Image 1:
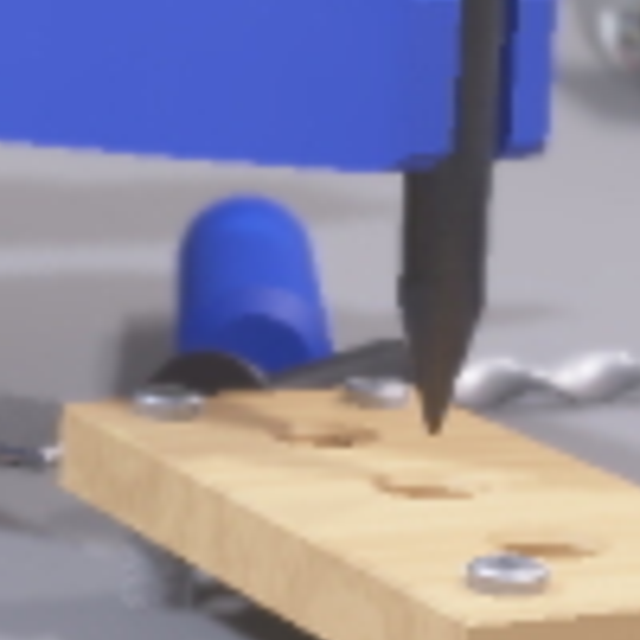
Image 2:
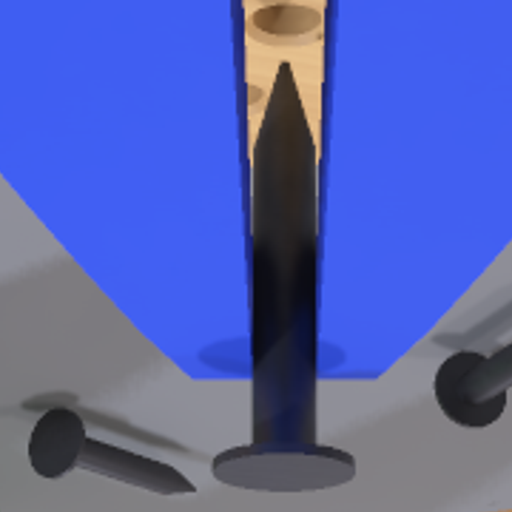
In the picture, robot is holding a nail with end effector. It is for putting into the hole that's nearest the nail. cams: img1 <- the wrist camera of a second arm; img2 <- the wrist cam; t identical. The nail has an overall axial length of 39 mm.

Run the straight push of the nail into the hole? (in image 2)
Yes. It's lined up and straight, so guide it straight in.
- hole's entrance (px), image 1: (429, 485)
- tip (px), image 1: (433, 433)
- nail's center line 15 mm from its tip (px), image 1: (446, 203)
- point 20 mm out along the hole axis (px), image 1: (447, 180)
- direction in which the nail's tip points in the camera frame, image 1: [-0.07, 0.99, 0.11]
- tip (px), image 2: (284, 62)
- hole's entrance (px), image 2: (287, 26)
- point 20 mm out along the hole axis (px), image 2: (287, 231)
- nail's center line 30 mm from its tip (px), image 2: (284, 376)
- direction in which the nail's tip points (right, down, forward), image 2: [0.00, -0.98, 0.22]
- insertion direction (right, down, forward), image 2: [0.00, -0.98, 0.22]
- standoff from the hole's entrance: 3.5 mm
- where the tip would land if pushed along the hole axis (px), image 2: (284, 27)
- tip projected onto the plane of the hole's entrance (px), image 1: (429, 486)

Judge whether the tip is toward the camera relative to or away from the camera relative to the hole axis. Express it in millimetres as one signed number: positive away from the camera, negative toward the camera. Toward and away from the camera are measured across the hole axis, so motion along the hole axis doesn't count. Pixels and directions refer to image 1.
-0.3

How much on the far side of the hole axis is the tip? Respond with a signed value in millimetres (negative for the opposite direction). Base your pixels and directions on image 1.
-0.3
